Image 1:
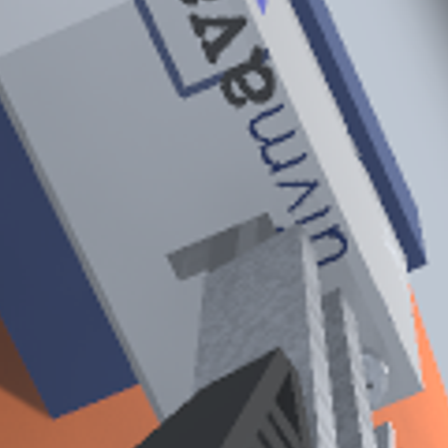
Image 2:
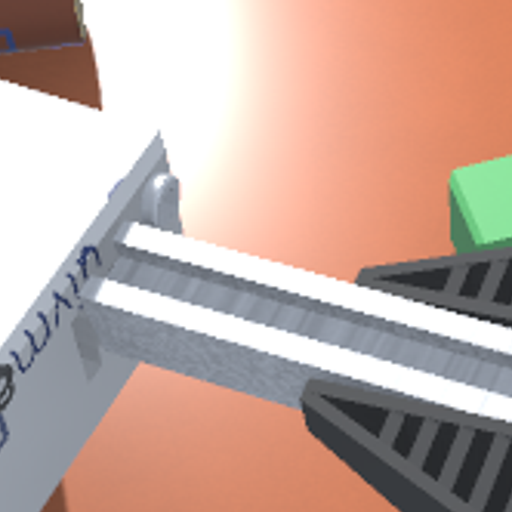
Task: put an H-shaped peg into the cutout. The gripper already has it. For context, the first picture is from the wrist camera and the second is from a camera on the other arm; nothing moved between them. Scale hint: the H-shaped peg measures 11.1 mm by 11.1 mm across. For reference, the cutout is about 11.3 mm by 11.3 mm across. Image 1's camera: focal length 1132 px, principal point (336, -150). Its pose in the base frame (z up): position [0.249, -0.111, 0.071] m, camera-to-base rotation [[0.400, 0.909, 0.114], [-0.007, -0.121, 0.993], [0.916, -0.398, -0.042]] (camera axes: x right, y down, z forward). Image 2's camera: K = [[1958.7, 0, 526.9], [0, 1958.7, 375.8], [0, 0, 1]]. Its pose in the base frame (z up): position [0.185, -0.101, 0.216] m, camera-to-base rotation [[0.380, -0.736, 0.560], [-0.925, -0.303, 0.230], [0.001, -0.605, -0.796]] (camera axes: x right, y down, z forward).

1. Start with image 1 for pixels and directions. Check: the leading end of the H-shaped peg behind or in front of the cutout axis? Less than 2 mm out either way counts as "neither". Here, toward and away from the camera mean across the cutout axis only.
neither
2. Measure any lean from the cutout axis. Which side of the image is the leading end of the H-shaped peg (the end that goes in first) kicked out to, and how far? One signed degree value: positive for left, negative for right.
3°
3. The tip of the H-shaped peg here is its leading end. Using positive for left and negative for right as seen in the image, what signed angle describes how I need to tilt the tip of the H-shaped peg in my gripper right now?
-3°
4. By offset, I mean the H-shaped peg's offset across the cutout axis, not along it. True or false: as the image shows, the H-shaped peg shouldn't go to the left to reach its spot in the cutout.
False
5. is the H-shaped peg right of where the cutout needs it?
yes
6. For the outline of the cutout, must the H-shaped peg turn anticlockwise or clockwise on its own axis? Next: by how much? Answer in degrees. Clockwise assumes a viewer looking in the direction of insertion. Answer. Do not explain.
6 degrees clockwise
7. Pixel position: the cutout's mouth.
(239, 281)
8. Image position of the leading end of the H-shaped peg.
(279, 293)
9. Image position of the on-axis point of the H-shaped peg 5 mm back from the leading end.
(280, 318)
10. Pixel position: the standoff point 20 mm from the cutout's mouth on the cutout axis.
(221, 399)
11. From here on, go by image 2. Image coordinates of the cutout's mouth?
(104, 319)
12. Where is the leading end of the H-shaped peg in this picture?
(115, 286)
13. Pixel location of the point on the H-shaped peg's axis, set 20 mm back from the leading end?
(268, 331)
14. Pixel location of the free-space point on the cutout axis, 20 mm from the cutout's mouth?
(258, 371)
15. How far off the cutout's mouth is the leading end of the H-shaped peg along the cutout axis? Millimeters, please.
0.5 mm
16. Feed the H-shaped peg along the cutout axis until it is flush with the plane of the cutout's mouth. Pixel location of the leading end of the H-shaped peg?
(111, 284)
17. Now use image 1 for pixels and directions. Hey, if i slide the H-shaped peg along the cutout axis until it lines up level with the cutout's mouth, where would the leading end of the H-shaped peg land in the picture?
(279, 291)
